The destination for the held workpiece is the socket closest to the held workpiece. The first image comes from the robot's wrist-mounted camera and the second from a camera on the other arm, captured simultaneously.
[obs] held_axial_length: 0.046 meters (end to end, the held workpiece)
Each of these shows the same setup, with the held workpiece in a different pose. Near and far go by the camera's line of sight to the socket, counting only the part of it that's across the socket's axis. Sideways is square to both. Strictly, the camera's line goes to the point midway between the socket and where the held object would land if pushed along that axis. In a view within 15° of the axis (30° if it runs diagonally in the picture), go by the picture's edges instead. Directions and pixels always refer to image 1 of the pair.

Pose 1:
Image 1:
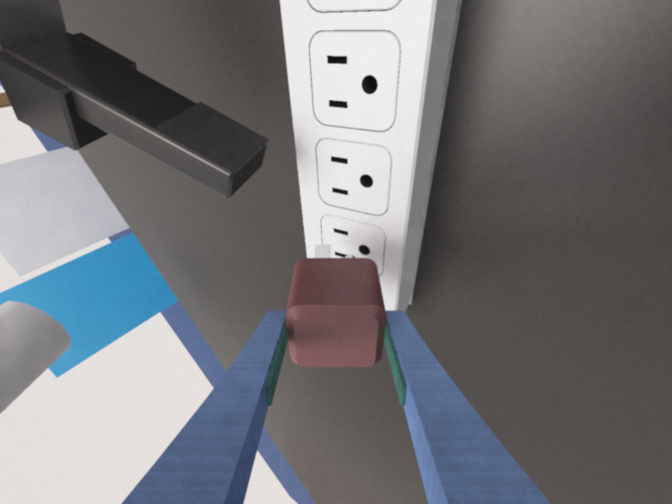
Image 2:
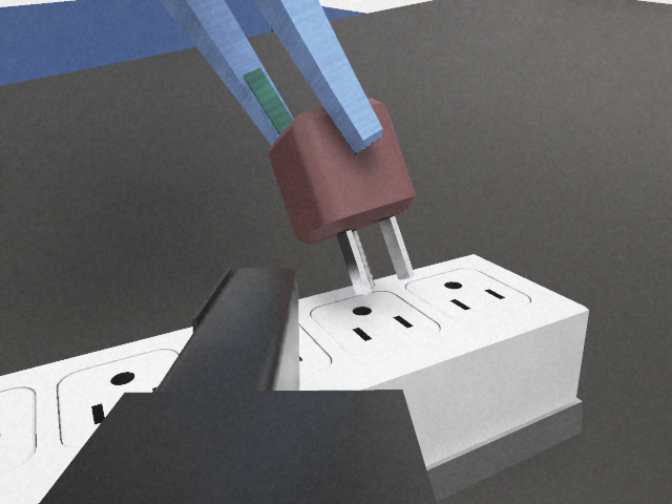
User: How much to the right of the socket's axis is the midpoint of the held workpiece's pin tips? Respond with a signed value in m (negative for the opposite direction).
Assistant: -0.0022

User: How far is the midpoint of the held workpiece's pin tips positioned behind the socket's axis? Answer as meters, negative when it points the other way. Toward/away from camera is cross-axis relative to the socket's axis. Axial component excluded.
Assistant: 0.0012

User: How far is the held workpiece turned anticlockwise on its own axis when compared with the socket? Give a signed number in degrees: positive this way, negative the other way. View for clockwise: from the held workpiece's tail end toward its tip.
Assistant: -0.4

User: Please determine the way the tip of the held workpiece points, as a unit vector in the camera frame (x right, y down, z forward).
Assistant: [0.00, -0.53, 0.85]

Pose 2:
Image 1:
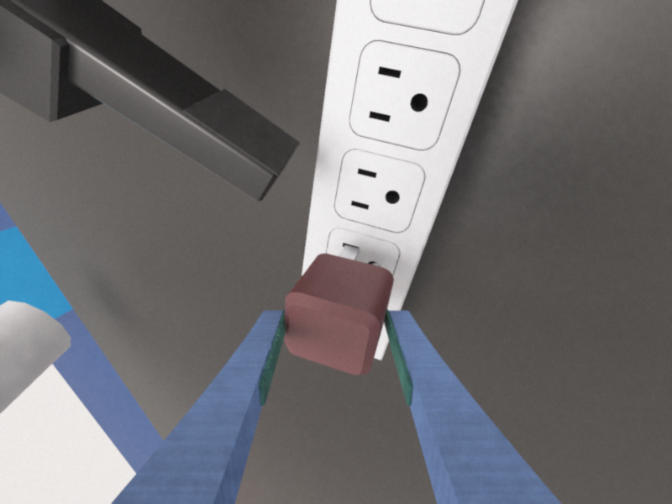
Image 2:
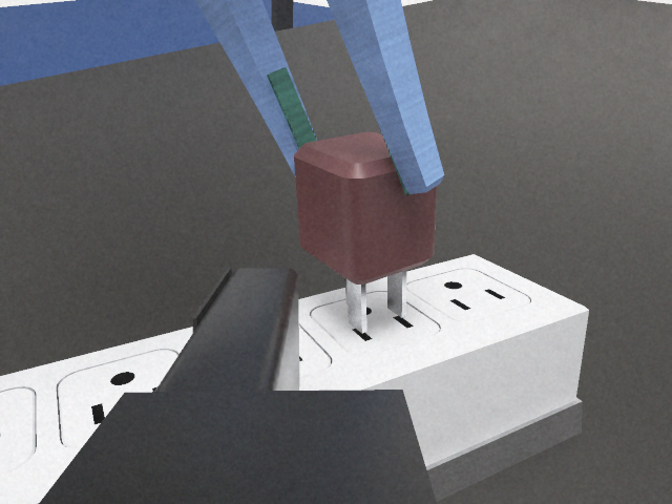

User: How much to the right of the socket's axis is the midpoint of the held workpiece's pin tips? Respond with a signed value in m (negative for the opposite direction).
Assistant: 0.0014

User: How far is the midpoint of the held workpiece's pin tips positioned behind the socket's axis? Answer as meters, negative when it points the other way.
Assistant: -0.0012

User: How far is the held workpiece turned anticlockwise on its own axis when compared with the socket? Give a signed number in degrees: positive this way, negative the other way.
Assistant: 4.4

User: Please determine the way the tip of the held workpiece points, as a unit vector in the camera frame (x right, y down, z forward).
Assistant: [0.31, -0.47, 0.83]

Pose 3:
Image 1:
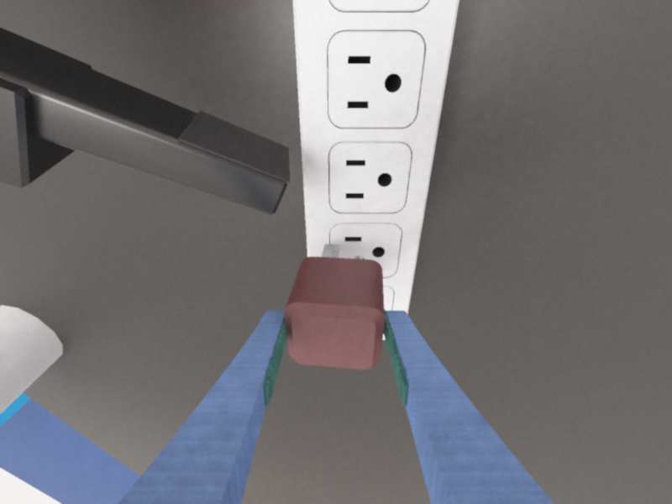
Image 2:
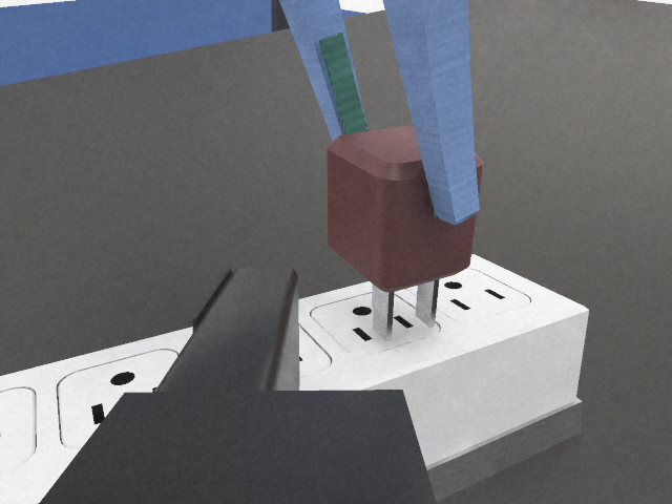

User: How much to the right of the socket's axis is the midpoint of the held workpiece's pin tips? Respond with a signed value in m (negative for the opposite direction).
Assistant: -0.0087

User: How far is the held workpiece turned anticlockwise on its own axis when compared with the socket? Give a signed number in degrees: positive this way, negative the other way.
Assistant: 0.0

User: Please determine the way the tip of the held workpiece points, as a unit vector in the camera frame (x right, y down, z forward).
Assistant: [0.10, -0.53, 0.84]

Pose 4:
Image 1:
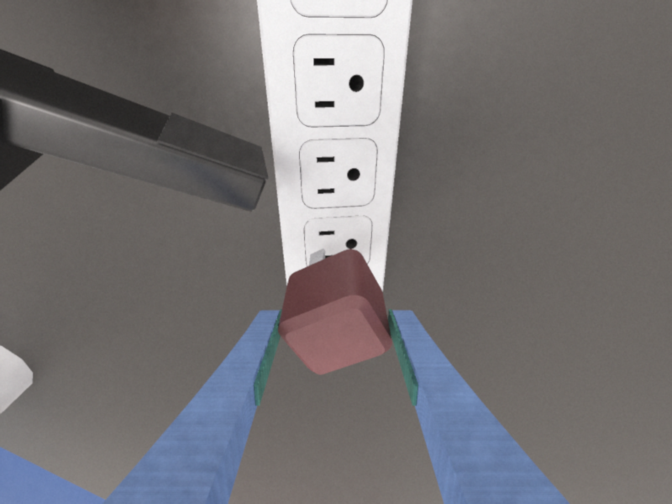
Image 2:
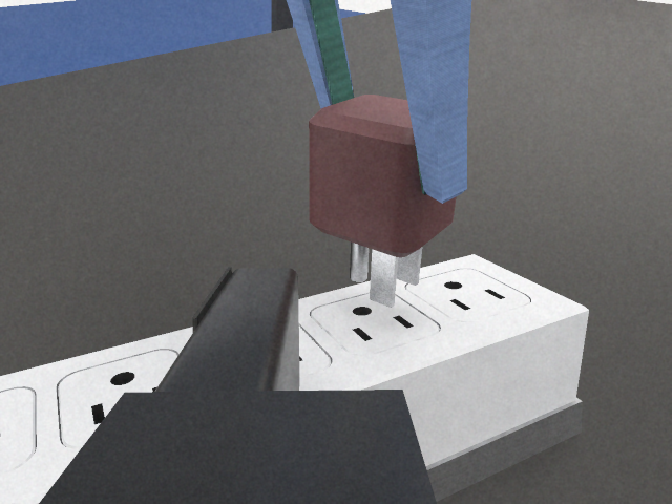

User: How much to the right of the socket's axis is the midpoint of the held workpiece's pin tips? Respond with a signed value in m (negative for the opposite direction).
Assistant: -0.0025

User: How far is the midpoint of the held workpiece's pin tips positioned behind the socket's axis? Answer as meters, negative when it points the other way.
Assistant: -0.0006

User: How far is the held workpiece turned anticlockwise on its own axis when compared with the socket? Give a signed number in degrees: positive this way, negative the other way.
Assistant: 27.3

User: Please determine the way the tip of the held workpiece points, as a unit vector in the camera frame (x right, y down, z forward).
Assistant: [0.00, -0.53, 0.85]

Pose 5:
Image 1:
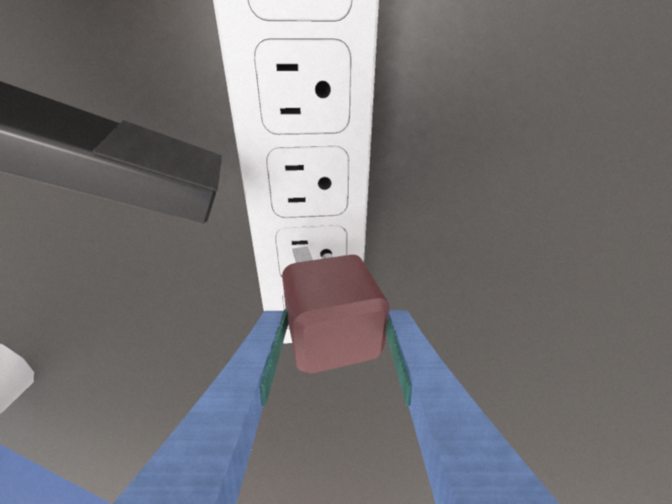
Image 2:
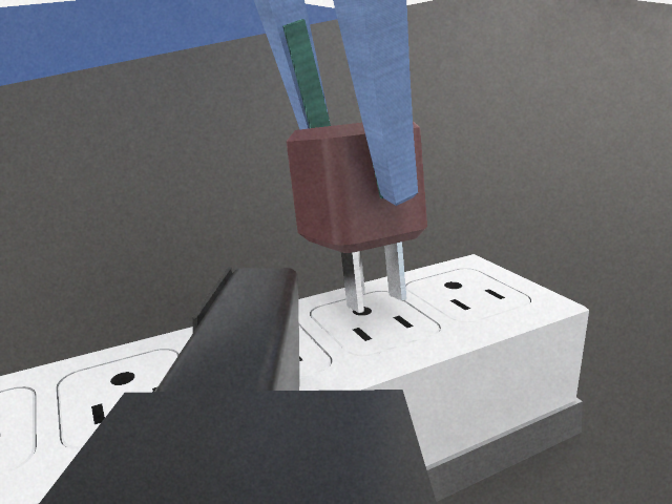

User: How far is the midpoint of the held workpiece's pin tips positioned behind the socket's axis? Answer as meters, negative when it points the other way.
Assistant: -0.0017

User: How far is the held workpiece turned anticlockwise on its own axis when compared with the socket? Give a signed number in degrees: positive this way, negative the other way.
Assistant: -0.3

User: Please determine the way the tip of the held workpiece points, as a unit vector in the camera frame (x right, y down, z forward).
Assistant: [-0.27, -0.52, 0.81]
